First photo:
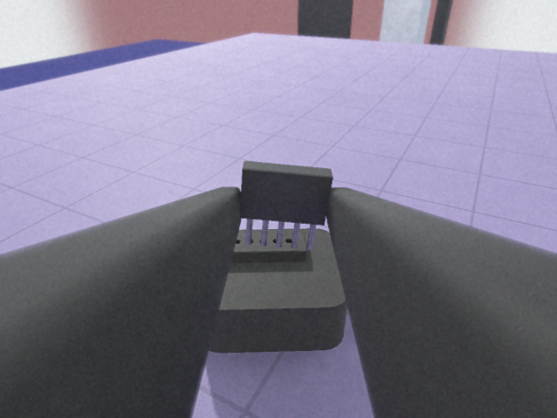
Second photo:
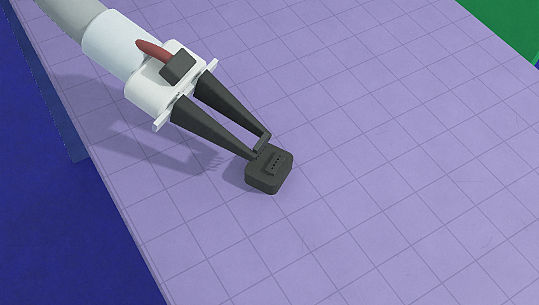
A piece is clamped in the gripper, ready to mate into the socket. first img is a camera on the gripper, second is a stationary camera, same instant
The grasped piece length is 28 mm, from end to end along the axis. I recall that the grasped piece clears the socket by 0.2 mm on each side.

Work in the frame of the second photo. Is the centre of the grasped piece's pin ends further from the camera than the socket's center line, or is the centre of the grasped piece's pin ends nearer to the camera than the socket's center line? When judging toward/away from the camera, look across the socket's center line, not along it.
Further
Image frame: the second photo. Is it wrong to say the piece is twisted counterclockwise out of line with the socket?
Yes
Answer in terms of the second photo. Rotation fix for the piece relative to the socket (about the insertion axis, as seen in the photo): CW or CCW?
CCW
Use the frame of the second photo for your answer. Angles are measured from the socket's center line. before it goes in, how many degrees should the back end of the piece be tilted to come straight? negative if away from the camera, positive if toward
-6°
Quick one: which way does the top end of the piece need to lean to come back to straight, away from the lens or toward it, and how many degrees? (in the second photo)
Away from the lens, 6°
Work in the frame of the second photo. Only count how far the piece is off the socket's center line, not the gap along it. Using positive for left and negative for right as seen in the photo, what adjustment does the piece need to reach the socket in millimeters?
-19.6 mm
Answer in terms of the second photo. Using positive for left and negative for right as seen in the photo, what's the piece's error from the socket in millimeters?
+19.6 mm
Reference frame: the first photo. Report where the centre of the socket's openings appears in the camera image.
[263, 241]
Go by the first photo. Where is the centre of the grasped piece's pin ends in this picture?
[278, 245]
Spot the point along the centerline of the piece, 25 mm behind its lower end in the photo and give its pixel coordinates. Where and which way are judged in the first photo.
[286, 178]
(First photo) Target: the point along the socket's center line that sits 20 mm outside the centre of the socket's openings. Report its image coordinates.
[261, 196]
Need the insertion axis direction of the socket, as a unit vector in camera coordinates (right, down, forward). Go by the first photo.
[0.01, 0.85, 0.53]
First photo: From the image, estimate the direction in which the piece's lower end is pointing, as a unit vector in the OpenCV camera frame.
[-0.09, 0.86, 0.50]
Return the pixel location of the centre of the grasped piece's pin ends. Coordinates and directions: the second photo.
[260, 153]
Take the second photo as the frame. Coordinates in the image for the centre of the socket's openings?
[275, 162]
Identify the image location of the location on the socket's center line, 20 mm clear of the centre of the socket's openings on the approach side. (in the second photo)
[277, 152]
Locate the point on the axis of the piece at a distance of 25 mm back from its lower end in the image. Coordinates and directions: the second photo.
[260, 142]
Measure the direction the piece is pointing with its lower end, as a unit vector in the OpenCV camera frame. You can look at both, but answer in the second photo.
[-0.03, 0.48, 0.88]
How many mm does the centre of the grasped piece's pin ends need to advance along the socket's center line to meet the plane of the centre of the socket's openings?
12.1 mm
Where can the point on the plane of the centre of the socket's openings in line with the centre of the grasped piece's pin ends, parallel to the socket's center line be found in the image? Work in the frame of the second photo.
[260, 158]
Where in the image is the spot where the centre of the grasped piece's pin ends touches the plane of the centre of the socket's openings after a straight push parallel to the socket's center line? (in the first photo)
[279, 273]
